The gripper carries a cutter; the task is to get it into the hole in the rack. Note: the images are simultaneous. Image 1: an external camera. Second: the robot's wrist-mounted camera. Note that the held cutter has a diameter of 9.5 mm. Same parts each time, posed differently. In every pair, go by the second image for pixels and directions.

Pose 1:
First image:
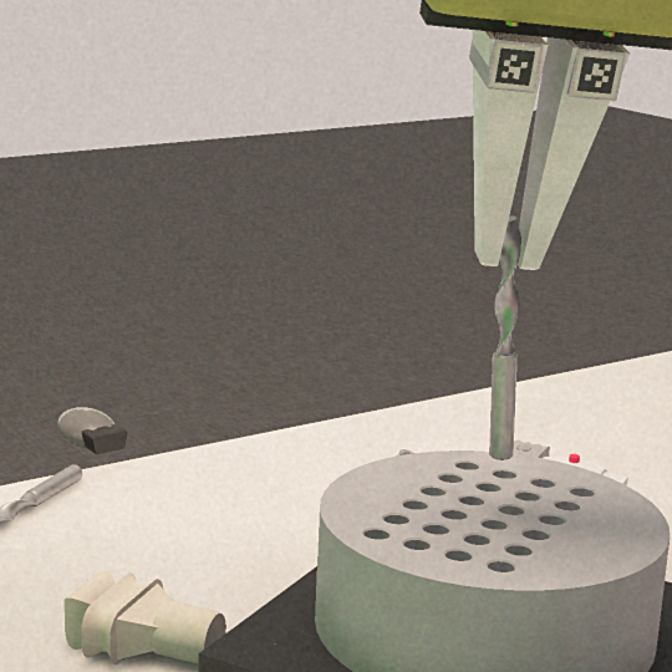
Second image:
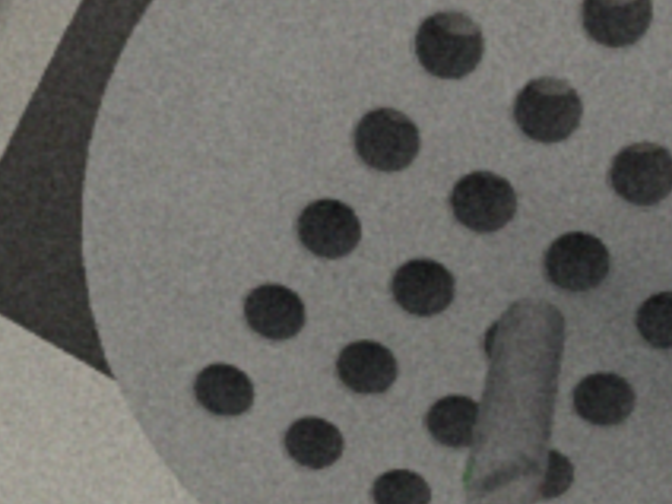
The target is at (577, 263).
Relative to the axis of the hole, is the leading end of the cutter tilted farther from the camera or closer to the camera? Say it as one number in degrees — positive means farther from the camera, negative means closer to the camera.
0
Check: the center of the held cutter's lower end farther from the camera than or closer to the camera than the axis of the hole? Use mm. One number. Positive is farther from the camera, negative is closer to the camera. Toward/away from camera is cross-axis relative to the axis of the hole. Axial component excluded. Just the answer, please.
-0.1
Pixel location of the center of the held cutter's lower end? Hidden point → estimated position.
(532, 325)
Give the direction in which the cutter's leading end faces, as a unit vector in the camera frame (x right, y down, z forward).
[0.12, -0.49, 0.86]
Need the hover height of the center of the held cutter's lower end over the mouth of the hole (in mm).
22.5 mm

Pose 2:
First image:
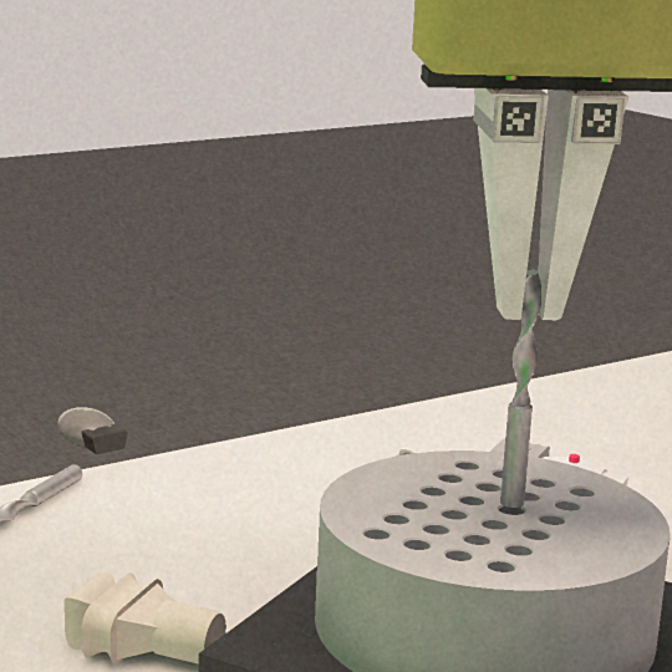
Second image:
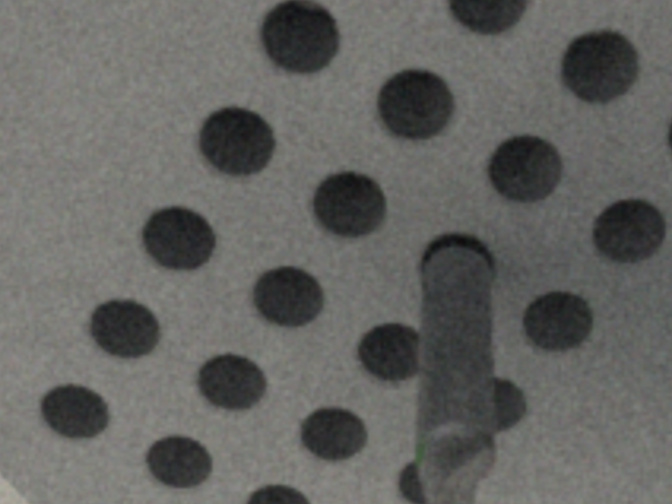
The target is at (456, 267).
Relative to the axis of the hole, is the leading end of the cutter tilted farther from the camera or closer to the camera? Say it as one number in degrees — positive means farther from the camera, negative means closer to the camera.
0
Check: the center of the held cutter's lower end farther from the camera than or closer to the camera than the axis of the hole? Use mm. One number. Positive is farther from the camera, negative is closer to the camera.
0.0
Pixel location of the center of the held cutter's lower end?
(456, 273)
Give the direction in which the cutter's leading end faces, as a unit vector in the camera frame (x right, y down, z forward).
[0.00, -0.58, 0.82]
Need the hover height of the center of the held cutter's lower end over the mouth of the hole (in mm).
1.9 mm

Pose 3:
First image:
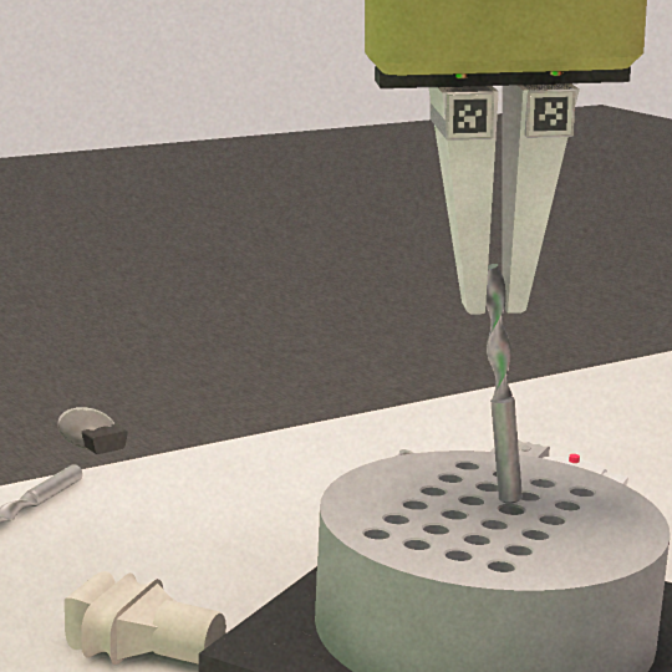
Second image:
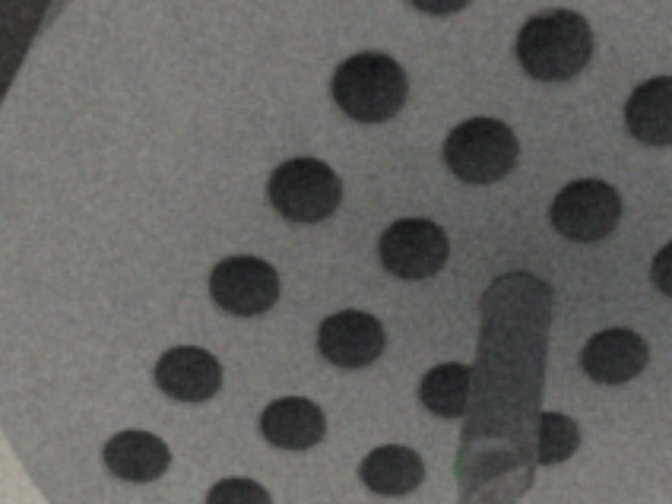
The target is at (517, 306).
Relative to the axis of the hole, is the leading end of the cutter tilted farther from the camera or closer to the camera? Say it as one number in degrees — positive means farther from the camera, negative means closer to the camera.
4
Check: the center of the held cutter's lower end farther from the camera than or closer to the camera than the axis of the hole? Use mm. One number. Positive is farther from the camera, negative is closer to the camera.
-2.4
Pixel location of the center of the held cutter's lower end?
(518, 303)
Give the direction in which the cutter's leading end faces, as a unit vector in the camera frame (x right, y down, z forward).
[0.10, -0.53, 0.84]
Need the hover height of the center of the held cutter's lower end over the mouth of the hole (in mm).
3.1 mm

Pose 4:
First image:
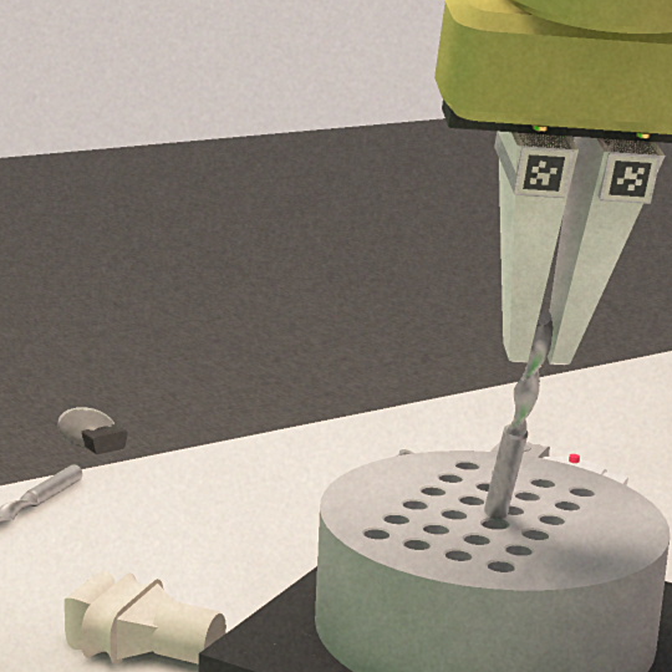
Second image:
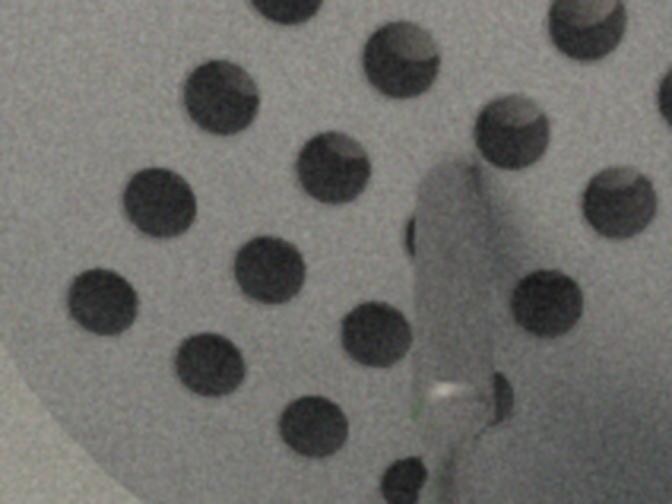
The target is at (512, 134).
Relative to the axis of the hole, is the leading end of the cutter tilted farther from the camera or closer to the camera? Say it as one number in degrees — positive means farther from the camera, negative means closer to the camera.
-20
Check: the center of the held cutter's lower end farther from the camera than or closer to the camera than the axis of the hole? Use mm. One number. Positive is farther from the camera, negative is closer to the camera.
7.7
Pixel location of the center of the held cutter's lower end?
(452, 186)
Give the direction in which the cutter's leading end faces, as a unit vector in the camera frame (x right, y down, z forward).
[-0.01, -0.71, 0.70]
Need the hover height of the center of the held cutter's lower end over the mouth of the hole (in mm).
1.5 mm

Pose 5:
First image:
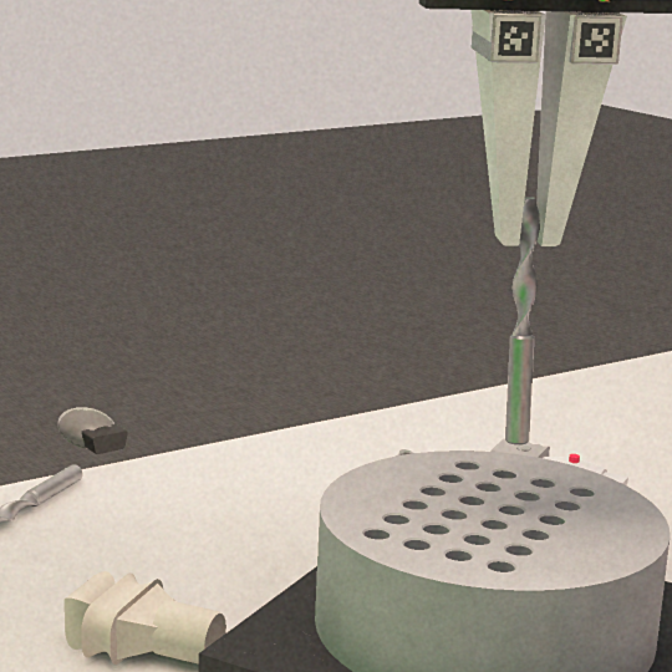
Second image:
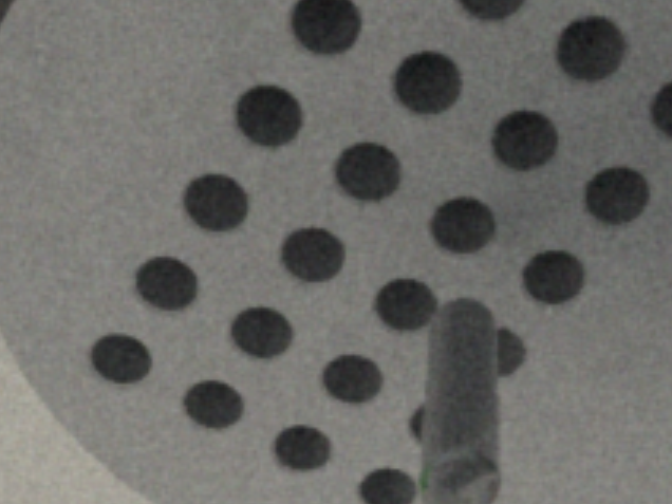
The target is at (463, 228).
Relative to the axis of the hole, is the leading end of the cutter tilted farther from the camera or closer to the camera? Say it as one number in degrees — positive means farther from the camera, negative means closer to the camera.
7
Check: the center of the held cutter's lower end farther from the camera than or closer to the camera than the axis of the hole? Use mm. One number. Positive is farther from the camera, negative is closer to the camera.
-0.1
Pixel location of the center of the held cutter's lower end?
(463, 326)
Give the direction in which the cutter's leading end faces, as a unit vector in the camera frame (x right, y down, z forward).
[0.01, -0.49, 0.87]
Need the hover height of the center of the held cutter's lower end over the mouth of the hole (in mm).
28.6 mm
